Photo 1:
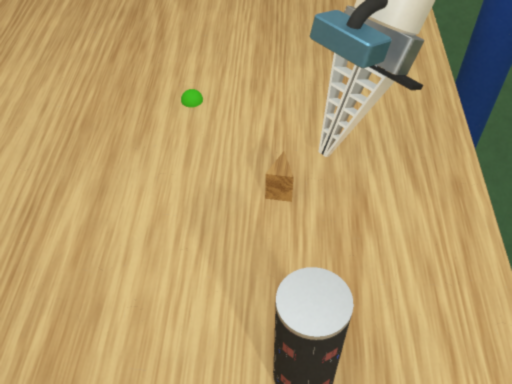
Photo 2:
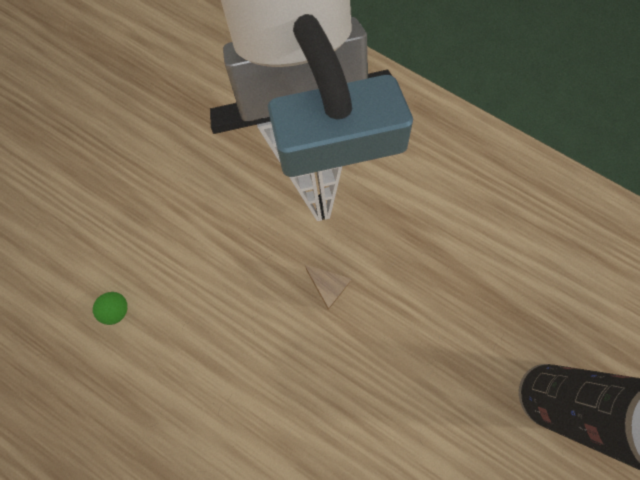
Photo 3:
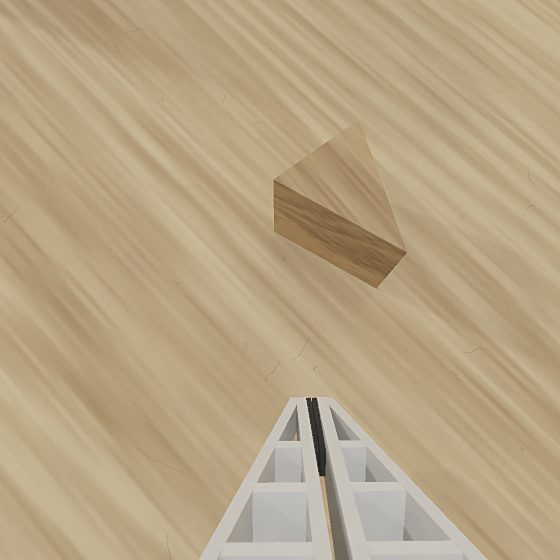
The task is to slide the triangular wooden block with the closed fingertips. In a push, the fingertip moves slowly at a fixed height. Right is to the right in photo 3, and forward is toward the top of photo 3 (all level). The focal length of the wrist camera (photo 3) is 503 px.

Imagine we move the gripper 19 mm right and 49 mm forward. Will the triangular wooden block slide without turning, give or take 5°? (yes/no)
no

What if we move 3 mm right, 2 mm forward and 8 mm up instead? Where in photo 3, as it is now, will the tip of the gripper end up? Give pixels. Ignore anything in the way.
[325, 402]

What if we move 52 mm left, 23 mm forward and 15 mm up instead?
[108, 314]

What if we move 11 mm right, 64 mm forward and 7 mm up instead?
[348, 181]

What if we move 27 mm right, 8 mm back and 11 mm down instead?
[400, 435]
